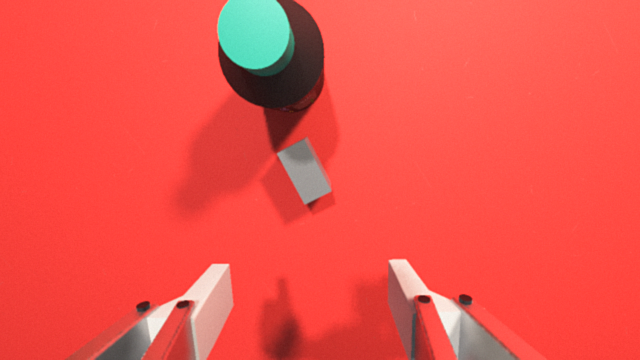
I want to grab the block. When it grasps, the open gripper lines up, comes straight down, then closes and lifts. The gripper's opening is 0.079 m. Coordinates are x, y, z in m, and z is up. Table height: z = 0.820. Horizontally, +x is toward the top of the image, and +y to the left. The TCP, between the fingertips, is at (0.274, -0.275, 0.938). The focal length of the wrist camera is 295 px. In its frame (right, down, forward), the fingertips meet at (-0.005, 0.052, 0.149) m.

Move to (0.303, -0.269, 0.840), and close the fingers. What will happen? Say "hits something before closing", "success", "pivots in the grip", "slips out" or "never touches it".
success

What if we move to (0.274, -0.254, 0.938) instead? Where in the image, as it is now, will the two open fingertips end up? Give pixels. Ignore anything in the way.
(191, 285) and (346, 281)

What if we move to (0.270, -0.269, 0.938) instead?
(219, 293) and (375, 289)

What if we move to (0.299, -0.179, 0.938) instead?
(35, 238) and (193, 234)

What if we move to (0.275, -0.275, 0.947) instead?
(225, 295) and (392, 291)
